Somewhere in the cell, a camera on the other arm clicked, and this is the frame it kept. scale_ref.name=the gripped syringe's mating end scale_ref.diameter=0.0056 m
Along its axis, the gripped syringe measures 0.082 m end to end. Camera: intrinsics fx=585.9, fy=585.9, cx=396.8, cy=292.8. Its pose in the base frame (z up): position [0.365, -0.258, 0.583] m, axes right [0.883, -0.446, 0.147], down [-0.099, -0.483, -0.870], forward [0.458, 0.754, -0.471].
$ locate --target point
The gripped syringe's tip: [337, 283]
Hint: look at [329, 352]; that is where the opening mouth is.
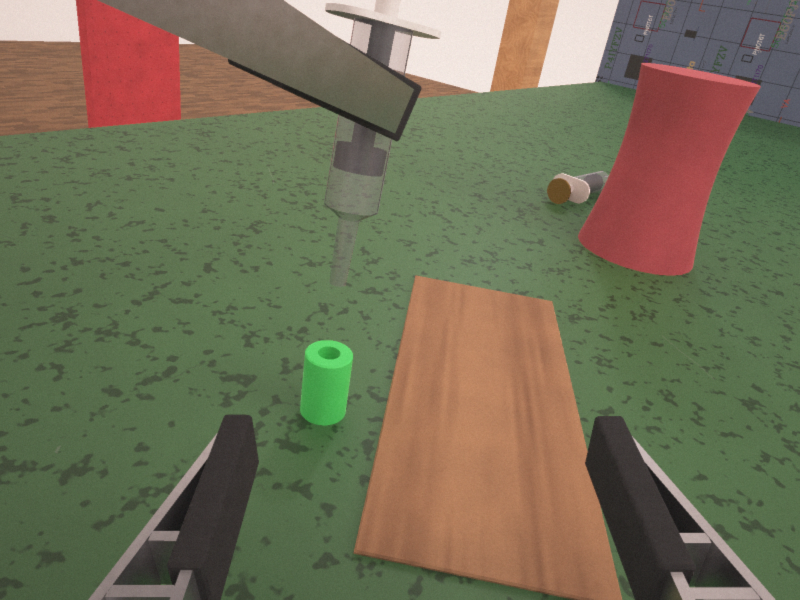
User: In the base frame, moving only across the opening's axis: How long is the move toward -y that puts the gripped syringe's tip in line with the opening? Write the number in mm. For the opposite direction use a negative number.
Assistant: 2
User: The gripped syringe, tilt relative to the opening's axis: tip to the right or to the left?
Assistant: Left
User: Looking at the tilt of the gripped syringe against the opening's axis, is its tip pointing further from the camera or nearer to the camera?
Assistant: Nearer
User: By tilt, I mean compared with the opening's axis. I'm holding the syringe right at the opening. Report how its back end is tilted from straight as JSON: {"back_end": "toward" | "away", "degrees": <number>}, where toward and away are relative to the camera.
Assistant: {"back_end": "away", "degrees": 9}
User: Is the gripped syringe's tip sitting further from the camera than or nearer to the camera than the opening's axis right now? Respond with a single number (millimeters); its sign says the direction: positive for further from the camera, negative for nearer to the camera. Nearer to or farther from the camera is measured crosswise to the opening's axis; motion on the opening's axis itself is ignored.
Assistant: 2
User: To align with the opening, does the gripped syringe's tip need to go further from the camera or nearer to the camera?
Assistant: Nearer
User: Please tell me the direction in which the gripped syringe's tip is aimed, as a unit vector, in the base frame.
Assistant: [-0.12, -0.11, -0.99]
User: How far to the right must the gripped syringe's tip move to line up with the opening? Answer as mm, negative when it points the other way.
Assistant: 0
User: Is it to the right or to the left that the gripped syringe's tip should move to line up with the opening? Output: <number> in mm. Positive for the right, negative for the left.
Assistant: 0
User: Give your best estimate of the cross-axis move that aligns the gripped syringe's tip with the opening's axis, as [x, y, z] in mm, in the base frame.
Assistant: [-0.9, -1.8, 0.0]
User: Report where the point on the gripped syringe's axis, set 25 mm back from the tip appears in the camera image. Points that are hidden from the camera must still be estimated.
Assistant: [353, 194]
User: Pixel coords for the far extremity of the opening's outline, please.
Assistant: [330, 346]
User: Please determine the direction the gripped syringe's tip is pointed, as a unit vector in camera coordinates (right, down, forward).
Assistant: [-0.20, 0.92, 0.33]
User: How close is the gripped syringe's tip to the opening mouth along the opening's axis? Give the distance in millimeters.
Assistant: 22 mm
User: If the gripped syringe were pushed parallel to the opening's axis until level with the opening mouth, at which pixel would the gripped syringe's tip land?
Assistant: [330, 348]
